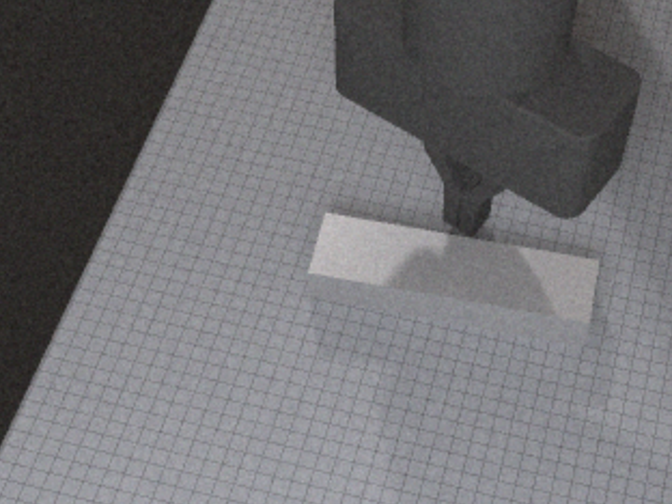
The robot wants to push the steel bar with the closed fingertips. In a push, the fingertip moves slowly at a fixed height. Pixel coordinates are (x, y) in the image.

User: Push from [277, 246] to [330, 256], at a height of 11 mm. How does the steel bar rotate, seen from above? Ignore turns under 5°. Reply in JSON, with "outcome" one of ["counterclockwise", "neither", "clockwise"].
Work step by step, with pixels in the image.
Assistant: In the image, it goes mostly right.
The center of mass is at [453, 278].
The push's line passes through the center of mass.
Pushing right, through the center of mass, slides it with almost no turn.
Answer: {"outcome": "neither"}
